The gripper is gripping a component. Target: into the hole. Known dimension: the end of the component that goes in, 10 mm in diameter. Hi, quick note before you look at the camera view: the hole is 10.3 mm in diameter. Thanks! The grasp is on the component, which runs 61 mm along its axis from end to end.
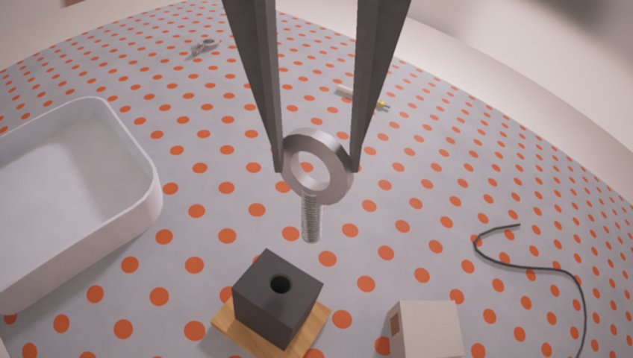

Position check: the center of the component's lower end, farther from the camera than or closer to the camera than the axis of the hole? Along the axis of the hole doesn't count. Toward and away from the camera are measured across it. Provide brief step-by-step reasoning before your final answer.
Lower end at [311, 236], hole at [280, 284]
Gap along the axis ≈ 15.7 mm
Pushed straight in, it lands at [306, 252]
Its miss has a component of 37.0 px farther from the camera
Scale that way ≈ 1.66 px/mm
Offset = 37.0 / 1.66 = 22.3 mm
=> farther
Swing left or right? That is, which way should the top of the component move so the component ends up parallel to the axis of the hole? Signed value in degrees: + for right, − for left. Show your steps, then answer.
Lower end at [311, 236]
50 mm back along its center line: [313, 156]
If it were straight, that would be at [332, 164]
The difference has a component of 20.0 px left
At about 2.57 px/mm, that's 20.0 / 2.57 = 7.8 mm
Its top leans asin(7.8 / 50) = 9° that way, so its lower end points right
=> 9
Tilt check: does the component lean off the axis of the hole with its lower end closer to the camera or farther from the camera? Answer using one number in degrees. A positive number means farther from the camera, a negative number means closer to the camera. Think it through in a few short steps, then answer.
If it were straight, the component would be seen about 35° from end-on
It's seen about 38° from end-on
Its top leans 38 - 35 = 3° farther from the camera, so its lower end points closer to the camera
=> -3
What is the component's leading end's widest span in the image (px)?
19 px
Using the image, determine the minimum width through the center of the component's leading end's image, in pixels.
15 px
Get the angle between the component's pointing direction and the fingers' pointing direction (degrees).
2°
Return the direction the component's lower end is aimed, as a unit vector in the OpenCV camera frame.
[-0.03, 0.75, 0.66]
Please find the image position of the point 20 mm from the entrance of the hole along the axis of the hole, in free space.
[284, 265]
